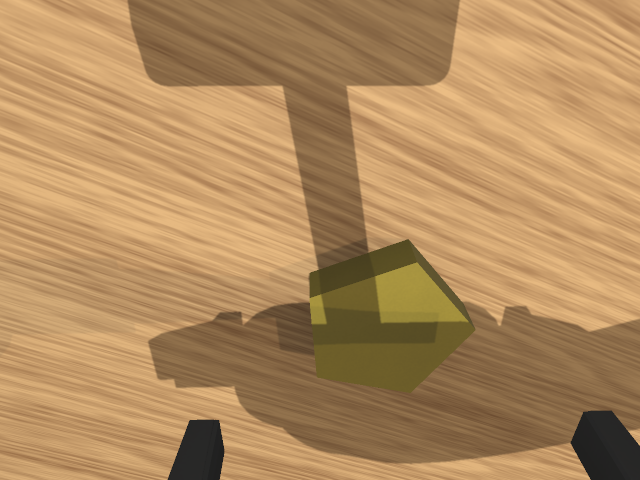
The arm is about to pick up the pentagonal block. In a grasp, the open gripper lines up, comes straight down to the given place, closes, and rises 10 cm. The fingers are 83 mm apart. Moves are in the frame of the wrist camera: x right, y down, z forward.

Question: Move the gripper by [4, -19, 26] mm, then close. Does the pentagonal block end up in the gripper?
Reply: No.
